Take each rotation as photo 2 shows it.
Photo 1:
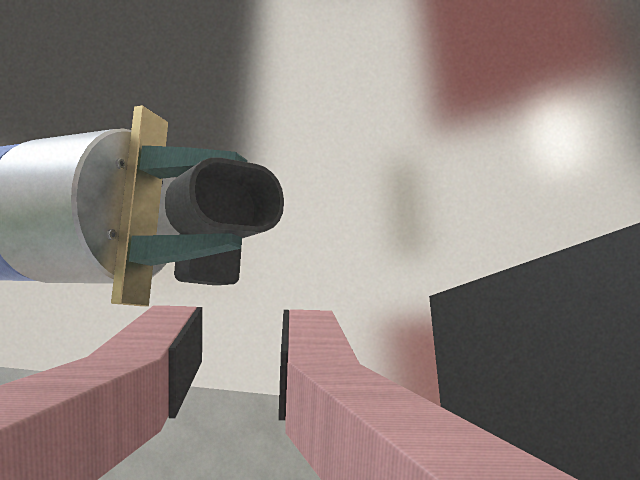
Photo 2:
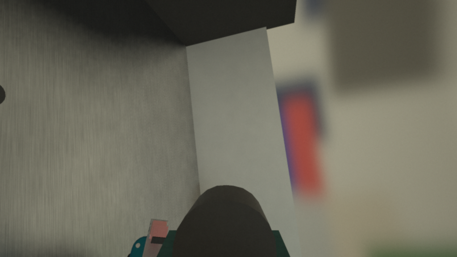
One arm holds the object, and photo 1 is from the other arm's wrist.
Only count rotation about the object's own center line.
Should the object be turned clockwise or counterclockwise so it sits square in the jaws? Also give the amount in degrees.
Counterclockwise, 5°
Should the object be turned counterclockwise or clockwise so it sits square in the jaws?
Counterclockwise
